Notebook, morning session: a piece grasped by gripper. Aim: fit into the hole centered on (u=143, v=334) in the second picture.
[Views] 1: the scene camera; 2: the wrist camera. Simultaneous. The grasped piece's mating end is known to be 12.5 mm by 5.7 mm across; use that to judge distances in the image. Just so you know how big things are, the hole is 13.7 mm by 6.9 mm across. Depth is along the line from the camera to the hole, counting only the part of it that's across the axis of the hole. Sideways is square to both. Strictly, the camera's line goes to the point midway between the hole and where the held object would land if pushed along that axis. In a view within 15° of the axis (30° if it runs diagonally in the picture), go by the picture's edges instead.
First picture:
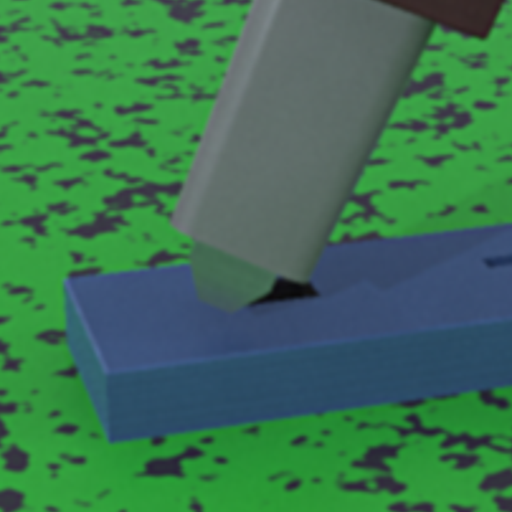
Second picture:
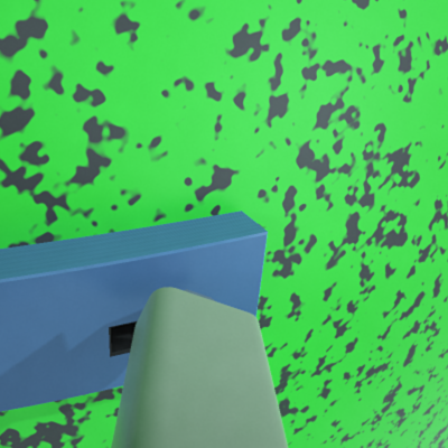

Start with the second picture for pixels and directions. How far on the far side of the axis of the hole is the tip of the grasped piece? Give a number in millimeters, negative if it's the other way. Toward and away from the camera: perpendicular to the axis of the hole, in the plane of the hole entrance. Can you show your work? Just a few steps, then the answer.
The second picture: tip at (196, 297), hole at (143, 334)
The first picture: tip at (215, 304), hole at (264, 291)
Let g be the gap along the axis, d the offset away from the second picture's camera, and s the offset to the right in the second picture
s ≈ 13.2 mm
In the second picture it looks -0.8 mm out along the axis: 0.69 g + 0.72 d - 0.06 s = -0.8
In the first picture it looks -7.2 mm across the axis (right is positive): -0.7 d - 0.72 s = -7.2
Solving: g = 3.4 mm, d = -3.3 mm
Answer: -3.3

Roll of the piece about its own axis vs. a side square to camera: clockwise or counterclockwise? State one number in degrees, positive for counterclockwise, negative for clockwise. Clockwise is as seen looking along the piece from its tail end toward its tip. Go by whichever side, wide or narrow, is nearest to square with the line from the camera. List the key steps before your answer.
Across its tip, its midline runs from (184, 293) to (208, 301)
Square to the camera, that would run from (183, 297) to (209, 297)
So it's rolled about 25° clockwise
Answer: -25

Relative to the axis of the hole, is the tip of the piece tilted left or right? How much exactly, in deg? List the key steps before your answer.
Tip at (196, 297)
30 mm back along its center line: (198, 411)
If it were straight, that would be at (279, 394)
The difference has a component of 75.2 px left
At about 6.35 px/mm, that's 75.2 / 6.35 = 11.8 mm
Its tail end leans asin(11.8 / 30) = 23° that way, so its tip points right
Answer: 23 degrees right

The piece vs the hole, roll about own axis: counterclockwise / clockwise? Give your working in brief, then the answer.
Across its tip, its midline runs from (184, 293) to (208, 301)
Matched to the hole, that would run from (183, 297) to (209, 298)
So it's rolled about 20° clockwise
Answer: Clockwise
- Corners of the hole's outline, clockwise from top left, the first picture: (214, 287), (302, 276), (315, 295), (226, 306)
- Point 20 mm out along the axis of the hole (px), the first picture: (262, 166)
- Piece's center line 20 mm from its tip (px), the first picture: (269, 179)
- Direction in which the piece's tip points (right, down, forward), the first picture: [-0.39, 0.89, 0.25]
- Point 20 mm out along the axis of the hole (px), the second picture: (184, 398)
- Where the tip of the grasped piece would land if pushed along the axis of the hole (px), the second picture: (188, 288)
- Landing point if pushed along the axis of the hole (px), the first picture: (215, 326)

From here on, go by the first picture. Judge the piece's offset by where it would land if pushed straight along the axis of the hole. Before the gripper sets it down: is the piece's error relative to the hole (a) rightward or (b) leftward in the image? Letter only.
b

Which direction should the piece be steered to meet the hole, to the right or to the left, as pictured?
It should be steered to the right.
